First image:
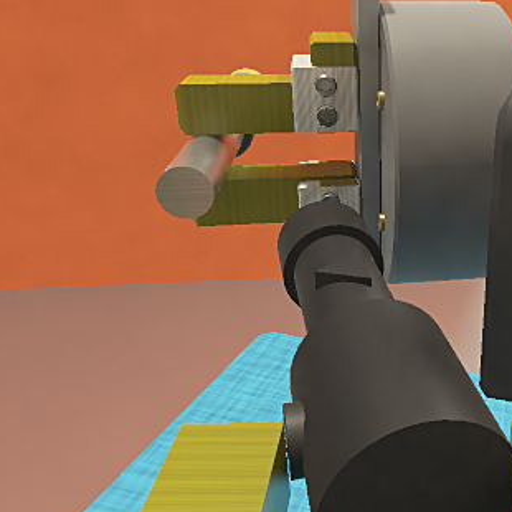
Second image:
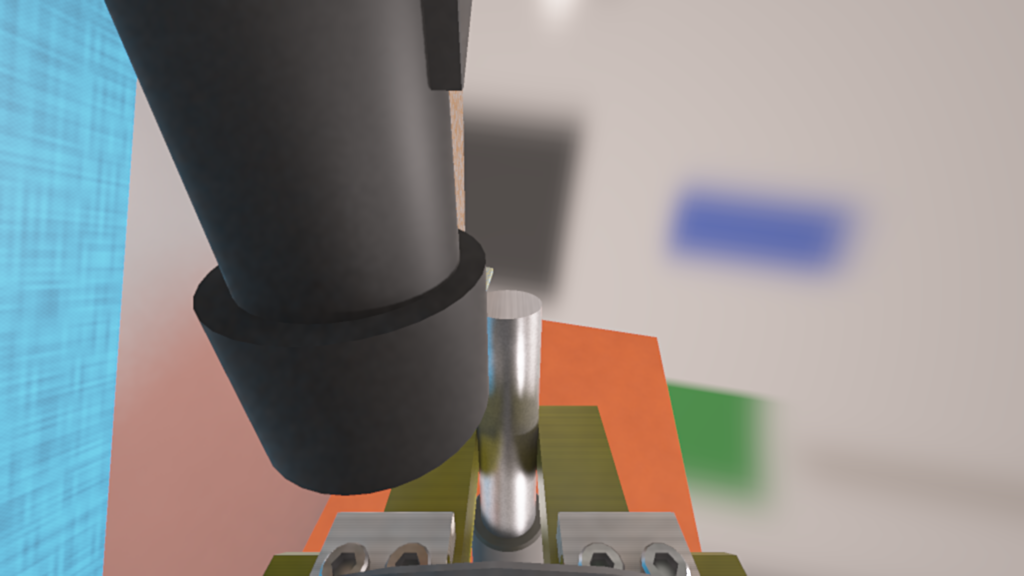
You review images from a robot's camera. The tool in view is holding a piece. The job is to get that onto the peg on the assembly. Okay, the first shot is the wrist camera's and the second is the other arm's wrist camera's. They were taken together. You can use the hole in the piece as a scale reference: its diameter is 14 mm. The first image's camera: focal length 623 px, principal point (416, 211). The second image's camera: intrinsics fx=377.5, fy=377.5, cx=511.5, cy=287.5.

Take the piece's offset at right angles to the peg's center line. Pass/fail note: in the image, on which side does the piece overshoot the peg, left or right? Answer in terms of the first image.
Right
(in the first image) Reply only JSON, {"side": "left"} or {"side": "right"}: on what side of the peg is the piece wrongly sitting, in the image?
{"side": "right"}
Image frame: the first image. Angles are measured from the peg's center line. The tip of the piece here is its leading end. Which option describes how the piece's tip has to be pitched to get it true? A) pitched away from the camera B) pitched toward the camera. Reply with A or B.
B
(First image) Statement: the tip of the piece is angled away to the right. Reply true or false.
false
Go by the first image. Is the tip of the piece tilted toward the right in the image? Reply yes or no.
no
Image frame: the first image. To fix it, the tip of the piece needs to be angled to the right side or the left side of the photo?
It needs to be angled to the right side.
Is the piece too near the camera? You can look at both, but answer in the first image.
No
